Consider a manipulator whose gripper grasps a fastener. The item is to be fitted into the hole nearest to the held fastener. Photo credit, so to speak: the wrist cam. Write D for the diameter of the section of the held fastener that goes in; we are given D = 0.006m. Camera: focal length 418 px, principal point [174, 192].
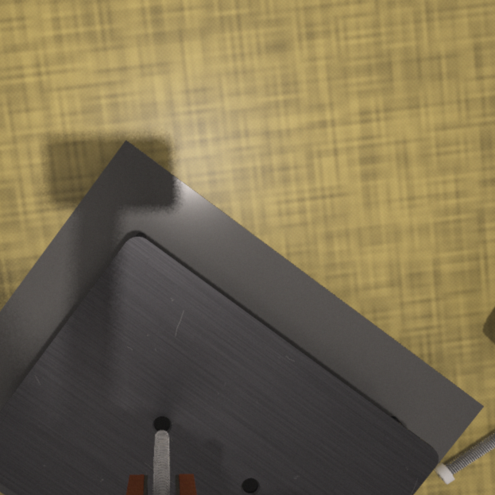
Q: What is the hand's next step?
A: It's lined up and straight, so slide it straight in.
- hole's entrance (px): [162, 425]
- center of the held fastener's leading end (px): [161, 436]
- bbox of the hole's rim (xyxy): [154, 417, 170, 433]
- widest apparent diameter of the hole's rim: 16 px
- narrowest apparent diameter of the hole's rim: 15 px
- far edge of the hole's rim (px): [162, 433]
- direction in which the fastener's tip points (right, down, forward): [-0.03, -0.07, 1.00]
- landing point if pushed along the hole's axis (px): [161, 426]
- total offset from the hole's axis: 0 mm
